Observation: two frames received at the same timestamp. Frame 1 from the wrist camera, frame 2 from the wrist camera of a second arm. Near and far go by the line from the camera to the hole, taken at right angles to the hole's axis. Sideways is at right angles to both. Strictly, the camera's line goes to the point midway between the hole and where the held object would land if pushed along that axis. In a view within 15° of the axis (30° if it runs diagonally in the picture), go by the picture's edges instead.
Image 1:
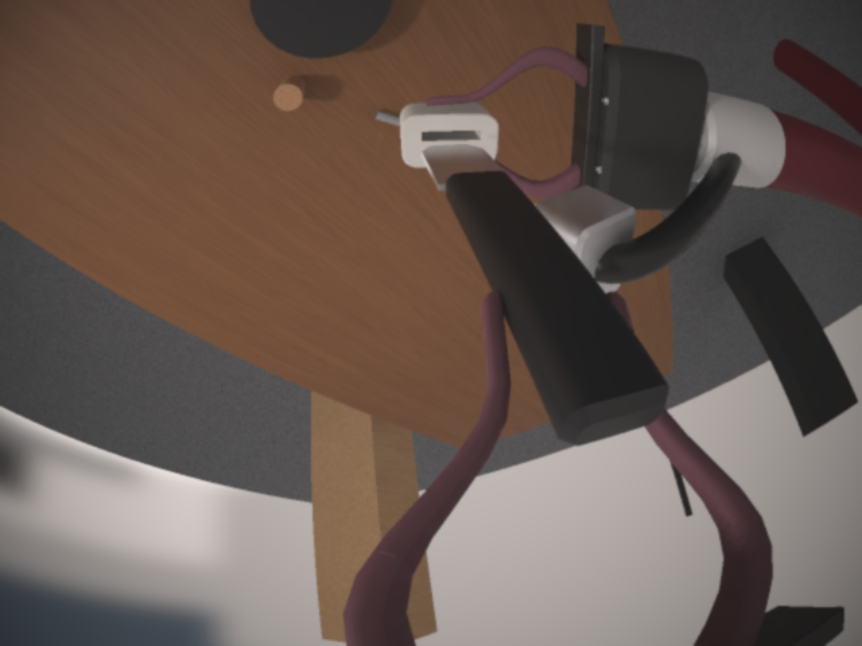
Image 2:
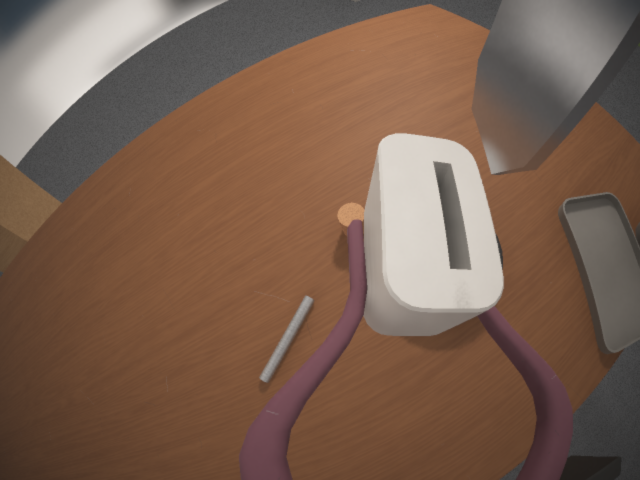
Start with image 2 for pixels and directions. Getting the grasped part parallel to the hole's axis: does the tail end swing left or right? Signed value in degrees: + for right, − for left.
-3
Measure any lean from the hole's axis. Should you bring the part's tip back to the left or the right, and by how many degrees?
The right, 3°
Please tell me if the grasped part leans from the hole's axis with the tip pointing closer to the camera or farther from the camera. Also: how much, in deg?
4° farther
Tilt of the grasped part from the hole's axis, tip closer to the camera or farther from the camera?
Farther
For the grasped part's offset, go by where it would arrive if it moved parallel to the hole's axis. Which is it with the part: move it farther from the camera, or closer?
Move it closer to the camera, 3.2 mm.
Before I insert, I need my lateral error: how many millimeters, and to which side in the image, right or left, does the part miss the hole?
1.6 mm, left
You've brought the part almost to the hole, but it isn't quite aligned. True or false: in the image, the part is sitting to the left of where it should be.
True
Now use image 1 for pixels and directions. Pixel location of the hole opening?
[451, 135]
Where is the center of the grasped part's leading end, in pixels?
[447, 145]
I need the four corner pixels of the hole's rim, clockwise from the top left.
[421, 131], [481, 130], [480, 140], [421, 141]
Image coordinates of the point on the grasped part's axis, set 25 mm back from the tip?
[464, 168]
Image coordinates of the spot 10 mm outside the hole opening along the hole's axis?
[454, 142]
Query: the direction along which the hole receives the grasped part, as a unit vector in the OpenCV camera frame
[-0.08, -0.69, 0.72]
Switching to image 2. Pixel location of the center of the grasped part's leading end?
[483, 139]
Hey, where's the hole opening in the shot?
[451, 209]
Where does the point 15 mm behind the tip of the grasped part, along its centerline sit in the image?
[526, 68]
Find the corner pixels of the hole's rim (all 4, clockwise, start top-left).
[432, 161], [451, 163], [471, 269], [450, 268]
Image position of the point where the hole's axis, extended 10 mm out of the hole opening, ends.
[472, 177]
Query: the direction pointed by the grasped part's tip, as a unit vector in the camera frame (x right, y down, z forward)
[0.01, 0.37, 0.93]
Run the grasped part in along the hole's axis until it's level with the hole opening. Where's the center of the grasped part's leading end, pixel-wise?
[451, 195]
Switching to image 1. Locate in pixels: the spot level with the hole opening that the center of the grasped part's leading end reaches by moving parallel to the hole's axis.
[443, 134]
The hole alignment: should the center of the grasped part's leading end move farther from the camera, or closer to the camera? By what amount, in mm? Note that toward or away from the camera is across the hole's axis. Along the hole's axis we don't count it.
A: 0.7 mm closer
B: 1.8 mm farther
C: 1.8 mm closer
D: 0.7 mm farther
B
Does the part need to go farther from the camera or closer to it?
Farther from the camera, by 1.8 mm.
